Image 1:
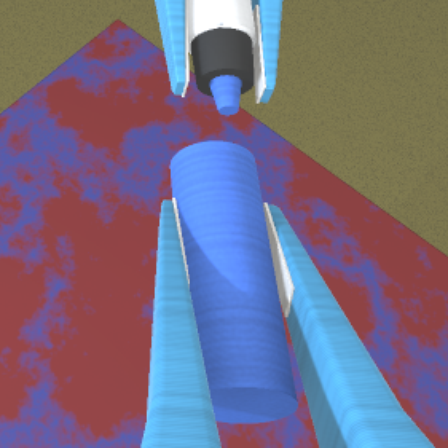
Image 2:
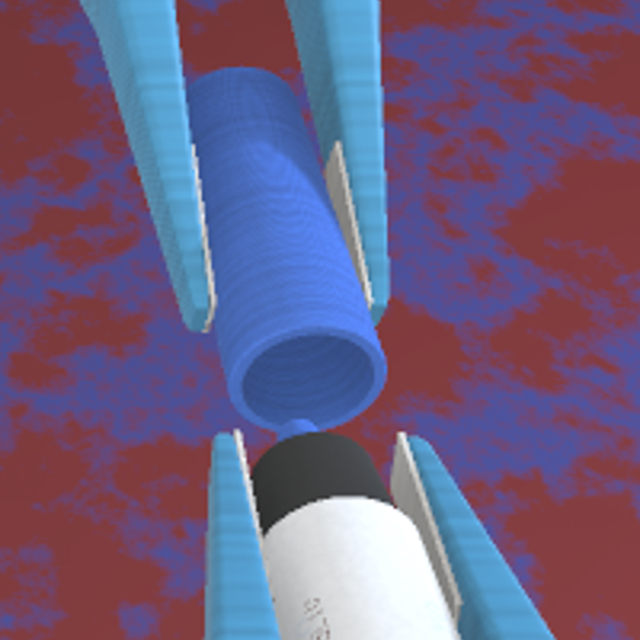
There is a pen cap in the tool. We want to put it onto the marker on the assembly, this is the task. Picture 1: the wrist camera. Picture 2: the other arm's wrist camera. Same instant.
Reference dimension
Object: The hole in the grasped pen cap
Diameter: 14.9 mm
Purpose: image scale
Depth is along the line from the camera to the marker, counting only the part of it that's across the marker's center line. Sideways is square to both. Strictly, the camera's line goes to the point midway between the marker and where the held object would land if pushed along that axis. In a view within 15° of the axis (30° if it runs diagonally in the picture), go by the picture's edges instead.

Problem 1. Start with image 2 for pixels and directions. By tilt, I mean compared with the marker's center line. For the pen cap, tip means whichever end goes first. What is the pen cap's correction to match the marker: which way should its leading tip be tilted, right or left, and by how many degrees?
Right, 3 degrees
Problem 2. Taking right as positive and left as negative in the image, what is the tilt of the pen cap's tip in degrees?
-3°
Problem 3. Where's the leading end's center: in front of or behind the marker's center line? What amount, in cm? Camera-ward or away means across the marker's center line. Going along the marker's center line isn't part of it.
0.4 cm behind
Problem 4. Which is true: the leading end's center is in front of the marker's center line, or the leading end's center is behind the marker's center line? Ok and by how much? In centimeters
0.4 cm behind
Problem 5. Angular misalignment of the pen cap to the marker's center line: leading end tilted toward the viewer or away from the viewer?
Away
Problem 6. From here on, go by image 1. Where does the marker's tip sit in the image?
(228, 110)
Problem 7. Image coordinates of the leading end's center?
(212, 164)
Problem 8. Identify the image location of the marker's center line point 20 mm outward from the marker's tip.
(238, 197)
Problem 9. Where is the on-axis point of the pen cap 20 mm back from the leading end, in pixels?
(223, 251)
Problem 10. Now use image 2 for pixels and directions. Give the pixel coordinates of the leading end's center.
(307, 381)
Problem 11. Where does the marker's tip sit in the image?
(296, 434)
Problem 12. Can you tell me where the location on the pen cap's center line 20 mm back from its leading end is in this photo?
(273, 259)
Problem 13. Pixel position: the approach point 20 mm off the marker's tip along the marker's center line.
(258, 318)
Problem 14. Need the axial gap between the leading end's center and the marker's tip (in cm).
1.2
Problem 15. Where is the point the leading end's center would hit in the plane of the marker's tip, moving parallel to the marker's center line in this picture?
(332, 453)
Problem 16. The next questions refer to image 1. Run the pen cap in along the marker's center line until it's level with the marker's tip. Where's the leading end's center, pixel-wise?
(207, 115)
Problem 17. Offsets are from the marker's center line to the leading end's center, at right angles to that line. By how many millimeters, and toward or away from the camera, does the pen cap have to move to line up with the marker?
2 mm toward the camera.
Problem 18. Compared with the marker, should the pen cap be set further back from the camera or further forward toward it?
Further forward
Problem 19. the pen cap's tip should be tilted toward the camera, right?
yes
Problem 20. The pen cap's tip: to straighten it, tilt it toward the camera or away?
Toward, by 8°.
